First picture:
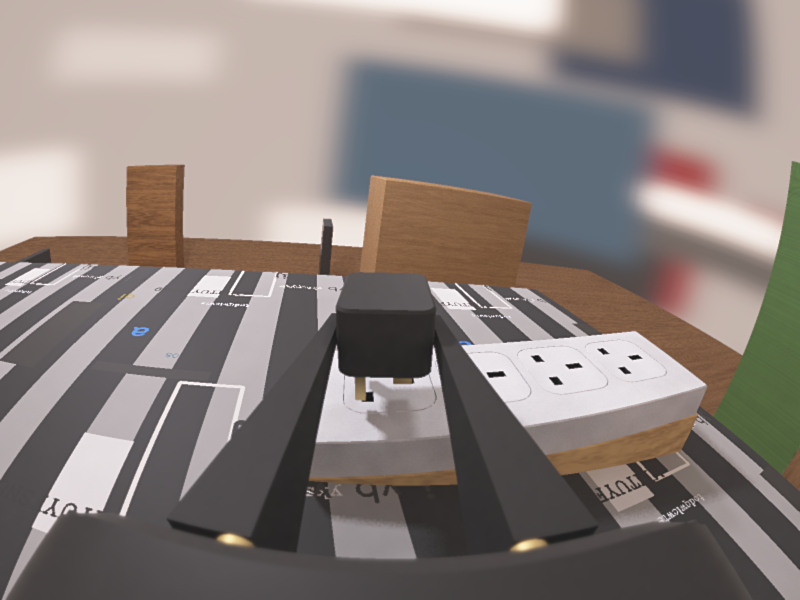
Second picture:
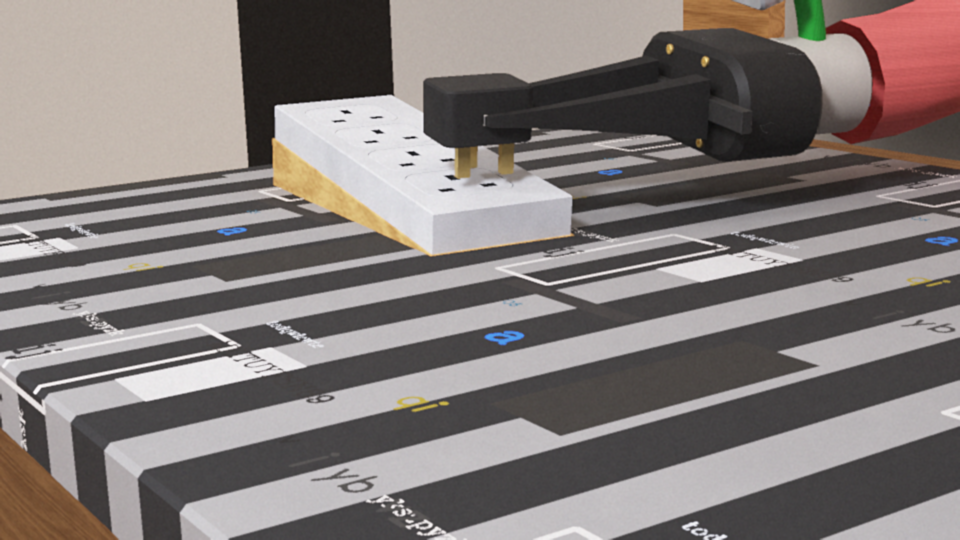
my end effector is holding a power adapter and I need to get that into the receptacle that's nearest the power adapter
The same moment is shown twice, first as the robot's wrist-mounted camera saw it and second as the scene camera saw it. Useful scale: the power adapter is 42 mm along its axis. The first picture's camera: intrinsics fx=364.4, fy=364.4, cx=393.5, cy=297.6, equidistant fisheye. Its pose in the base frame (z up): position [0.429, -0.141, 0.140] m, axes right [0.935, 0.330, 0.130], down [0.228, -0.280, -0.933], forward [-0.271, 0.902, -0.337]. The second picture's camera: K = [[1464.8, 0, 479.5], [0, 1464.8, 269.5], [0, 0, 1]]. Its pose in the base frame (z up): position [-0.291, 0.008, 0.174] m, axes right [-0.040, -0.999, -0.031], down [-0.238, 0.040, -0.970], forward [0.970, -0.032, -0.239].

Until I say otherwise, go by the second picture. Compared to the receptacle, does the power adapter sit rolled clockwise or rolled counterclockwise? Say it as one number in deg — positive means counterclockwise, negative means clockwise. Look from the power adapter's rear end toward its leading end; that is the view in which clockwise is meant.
-4
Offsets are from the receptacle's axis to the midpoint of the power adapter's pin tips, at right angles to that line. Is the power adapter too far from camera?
Yes
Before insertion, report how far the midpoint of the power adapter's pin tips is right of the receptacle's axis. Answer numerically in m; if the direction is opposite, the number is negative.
0.0081
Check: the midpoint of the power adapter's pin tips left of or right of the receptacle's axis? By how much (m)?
0.0081 m right
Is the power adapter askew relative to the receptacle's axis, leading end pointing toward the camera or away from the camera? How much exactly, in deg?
1 deg toward
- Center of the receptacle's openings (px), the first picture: (387, 381)
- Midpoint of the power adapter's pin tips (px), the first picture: (384, 382)
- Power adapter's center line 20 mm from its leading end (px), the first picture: (385, 341)
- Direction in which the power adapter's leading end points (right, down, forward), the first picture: [-0.03, 0.94, 0.35]
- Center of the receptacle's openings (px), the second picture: (458, 181)
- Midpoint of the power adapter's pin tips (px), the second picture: (476, 170)
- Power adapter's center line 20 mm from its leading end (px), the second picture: (477, 129)
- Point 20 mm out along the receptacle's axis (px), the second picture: (459, 140)
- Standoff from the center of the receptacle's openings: 0.0053 m
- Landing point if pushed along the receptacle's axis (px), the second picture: (476, 181)
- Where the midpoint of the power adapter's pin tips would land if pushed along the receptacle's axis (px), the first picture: (384, 392)
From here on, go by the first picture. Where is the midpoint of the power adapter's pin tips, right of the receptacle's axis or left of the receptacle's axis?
Left
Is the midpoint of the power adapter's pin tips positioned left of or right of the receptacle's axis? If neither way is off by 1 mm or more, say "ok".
Left
